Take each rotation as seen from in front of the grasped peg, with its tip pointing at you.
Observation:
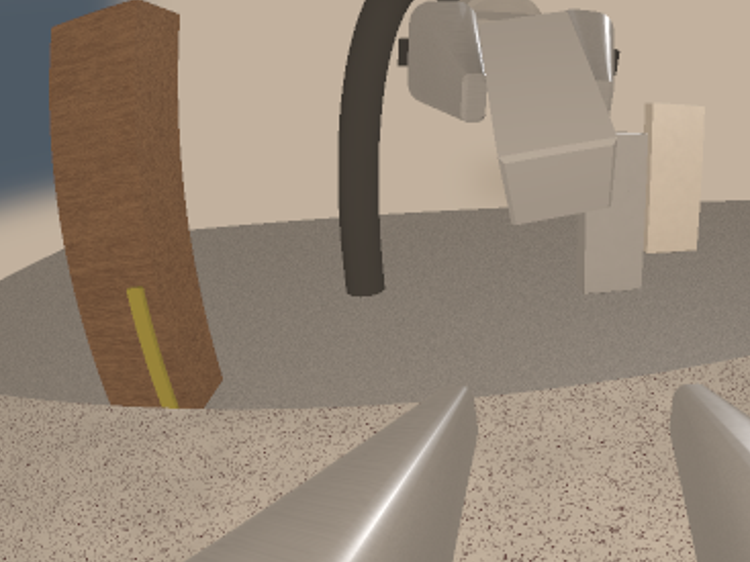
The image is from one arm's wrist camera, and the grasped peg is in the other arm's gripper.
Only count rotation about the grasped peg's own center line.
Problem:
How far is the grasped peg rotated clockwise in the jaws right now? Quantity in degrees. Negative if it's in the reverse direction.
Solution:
-13
